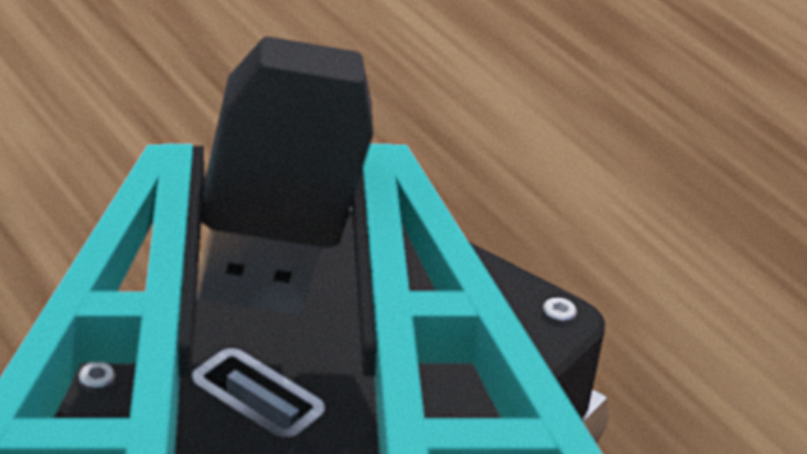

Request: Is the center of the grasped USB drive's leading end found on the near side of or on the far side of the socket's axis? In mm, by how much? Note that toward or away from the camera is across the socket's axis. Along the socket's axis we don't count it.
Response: 5 mm to the far side

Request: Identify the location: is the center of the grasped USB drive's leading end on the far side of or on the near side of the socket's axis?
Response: Far side

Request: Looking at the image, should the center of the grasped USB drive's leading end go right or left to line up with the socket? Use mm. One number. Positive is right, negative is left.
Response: +1

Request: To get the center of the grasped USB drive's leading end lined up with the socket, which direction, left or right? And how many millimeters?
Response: 1 mm right

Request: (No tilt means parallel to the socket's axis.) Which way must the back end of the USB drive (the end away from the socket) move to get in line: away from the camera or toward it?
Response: Away from the camera

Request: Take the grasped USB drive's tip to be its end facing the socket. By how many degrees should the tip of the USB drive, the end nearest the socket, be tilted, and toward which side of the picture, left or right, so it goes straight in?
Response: 9° to the right

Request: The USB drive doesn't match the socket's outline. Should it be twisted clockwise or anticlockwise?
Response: clockwise

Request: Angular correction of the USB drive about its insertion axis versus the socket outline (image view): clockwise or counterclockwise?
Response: clockwise

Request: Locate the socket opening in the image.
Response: [257, 391]

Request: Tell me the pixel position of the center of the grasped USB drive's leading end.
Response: [249, 294]

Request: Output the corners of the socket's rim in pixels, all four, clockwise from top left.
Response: [200, 376], [231, 354], [316, 406], [285, 431]

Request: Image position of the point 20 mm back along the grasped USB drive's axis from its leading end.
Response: [285, 161]

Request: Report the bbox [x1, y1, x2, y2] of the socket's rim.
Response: [200, 354, 316, 431]

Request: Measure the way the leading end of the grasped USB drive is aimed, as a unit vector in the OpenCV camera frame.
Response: [-0.20, 0.79, 0.59]

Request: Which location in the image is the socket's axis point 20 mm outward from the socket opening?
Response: [265, 250]

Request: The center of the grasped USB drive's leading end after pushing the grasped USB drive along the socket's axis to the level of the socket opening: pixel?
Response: [246, 361]

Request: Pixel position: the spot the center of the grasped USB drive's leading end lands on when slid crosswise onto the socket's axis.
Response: [261, 323]
